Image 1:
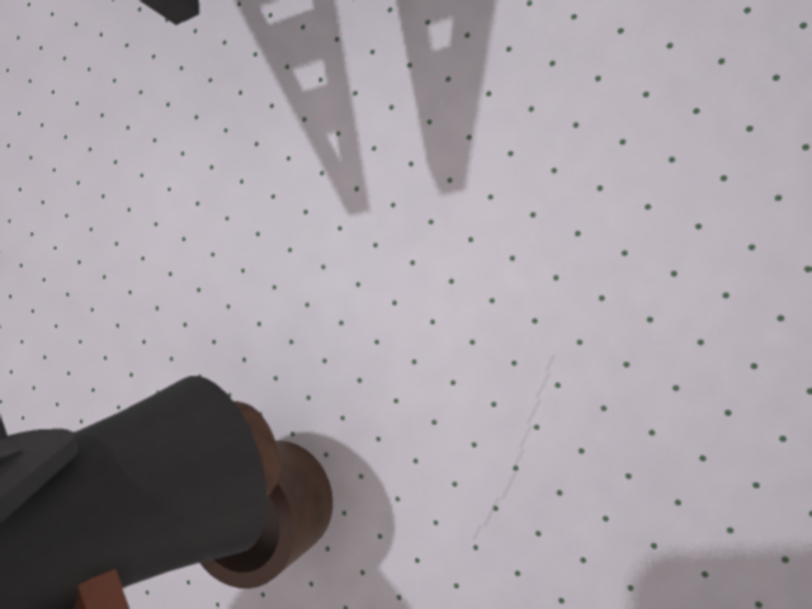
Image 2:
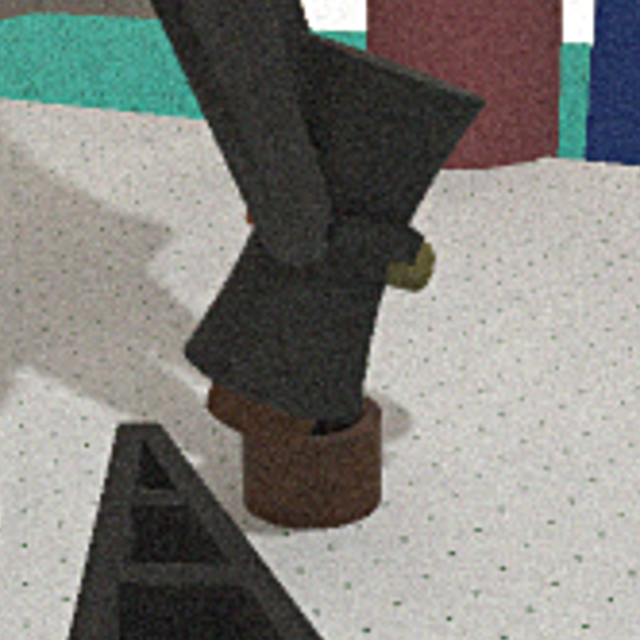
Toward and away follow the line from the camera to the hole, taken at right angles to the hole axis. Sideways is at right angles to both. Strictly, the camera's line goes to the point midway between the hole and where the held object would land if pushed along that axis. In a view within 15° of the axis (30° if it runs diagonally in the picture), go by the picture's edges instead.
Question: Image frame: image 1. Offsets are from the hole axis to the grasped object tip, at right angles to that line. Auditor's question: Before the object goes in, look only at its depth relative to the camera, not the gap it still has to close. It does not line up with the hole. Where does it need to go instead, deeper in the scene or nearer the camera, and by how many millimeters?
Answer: Deeper in the scene, 13.4 mm
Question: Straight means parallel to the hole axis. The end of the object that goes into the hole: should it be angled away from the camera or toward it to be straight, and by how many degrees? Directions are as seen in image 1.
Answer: Away from the camera, 23°
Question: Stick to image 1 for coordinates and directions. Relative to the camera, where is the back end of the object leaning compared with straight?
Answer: Away from the camera
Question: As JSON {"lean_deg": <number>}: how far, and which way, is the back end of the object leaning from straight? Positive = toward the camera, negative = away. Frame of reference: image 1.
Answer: {"lean_deg": -23}
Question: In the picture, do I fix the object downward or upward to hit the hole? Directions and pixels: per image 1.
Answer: Fix it downward in the picture.
